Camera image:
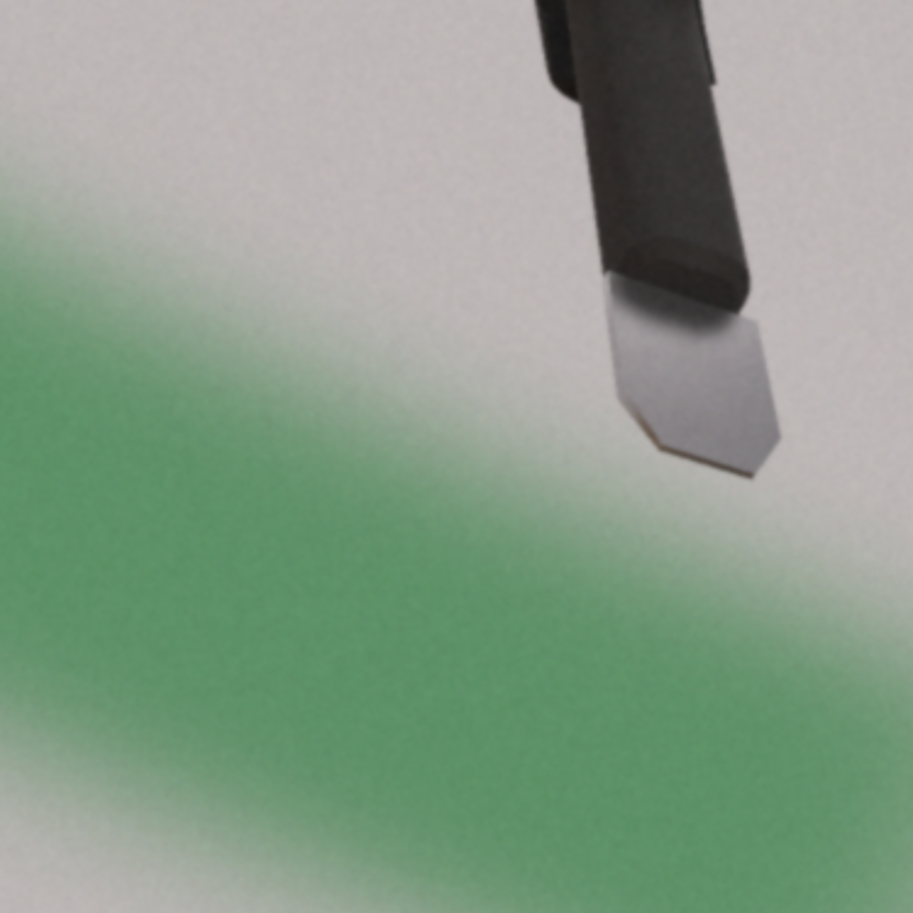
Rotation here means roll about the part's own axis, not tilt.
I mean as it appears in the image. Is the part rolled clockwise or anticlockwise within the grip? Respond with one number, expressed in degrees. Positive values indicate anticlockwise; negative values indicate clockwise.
-21

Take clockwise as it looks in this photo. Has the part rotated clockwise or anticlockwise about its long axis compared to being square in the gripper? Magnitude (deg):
Clockwise, 21°
